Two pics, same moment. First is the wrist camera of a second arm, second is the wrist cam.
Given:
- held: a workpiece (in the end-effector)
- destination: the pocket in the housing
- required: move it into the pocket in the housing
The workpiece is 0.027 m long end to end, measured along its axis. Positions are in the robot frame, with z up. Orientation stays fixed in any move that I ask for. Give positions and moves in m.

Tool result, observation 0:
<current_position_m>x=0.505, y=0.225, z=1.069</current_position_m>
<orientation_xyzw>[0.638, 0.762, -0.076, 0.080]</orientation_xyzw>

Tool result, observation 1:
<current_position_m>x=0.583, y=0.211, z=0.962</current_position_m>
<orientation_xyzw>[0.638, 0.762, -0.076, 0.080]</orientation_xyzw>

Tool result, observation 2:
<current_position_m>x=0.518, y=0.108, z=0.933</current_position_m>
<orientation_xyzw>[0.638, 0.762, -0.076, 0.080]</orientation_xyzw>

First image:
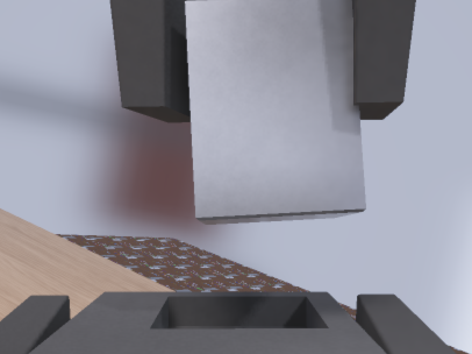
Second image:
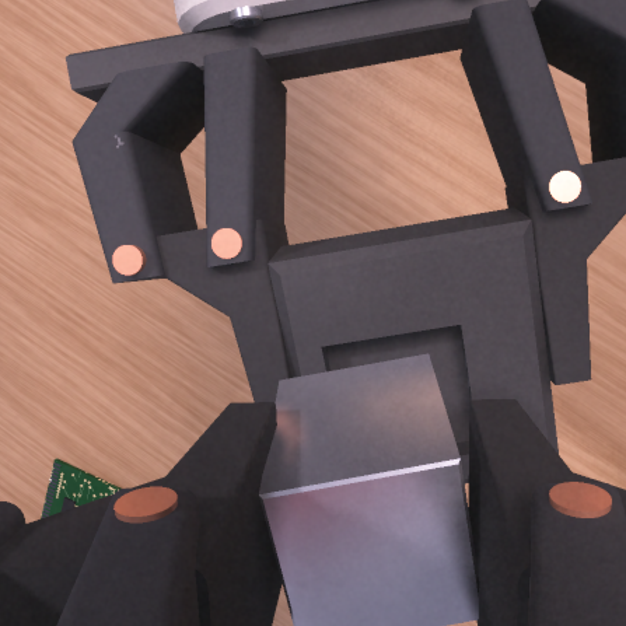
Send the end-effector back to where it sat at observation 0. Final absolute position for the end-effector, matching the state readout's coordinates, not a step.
x=0.505, y=0.225, z=1.069
